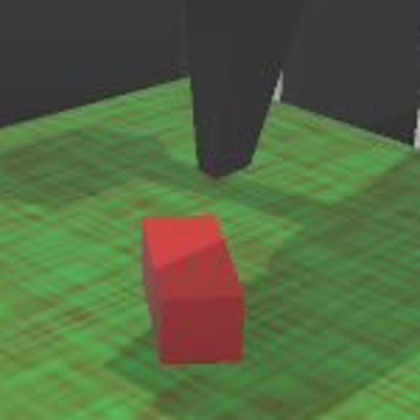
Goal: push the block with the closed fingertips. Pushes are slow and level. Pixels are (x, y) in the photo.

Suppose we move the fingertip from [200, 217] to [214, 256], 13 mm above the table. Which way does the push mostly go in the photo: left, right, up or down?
down

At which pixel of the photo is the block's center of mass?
[189, 286]

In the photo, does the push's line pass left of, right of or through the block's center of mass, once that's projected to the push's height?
Right of it

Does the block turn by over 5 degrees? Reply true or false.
true
